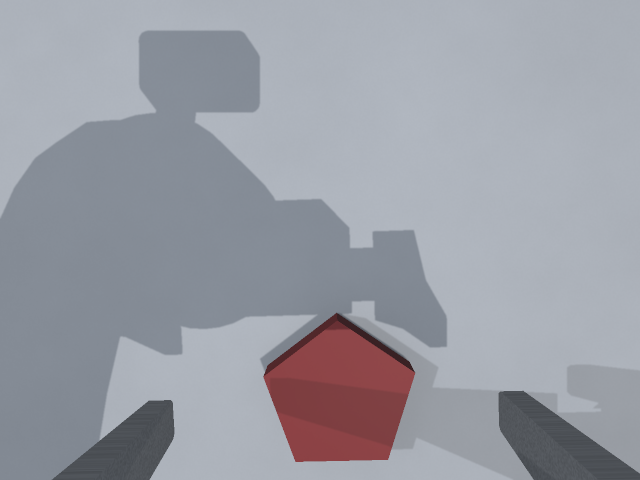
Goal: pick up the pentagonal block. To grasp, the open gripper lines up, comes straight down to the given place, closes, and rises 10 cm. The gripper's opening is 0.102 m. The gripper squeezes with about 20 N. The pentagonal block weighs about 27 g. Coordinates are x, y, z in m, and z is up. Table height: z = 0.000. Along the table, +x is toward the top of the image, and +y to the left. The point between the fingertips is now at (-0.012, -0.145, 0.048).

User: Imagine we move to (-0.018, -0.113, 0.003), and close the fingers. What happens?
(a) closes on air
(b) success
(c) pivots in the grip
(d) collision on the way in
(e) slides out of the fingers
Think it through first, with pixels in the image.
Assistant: Open fingertips: (136, 381) and (380, 374)
Their height above the table: 0.003 m
Way in: a finger hits the pentagonal block at (383, 370).
Answer: d

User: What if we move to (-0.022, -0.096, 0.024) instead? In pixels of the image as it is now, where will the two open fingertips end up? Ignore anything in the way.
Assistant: (65, 412) and (339, 405)

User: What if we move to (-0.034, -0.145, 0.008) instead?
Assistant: (208, 423) and (459, 417)

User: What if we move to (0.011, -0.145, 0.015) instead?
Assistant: (201, 320) and (467, 312)

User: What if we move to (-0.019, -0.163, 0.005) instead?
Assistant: (254, 386) and (504, 380)
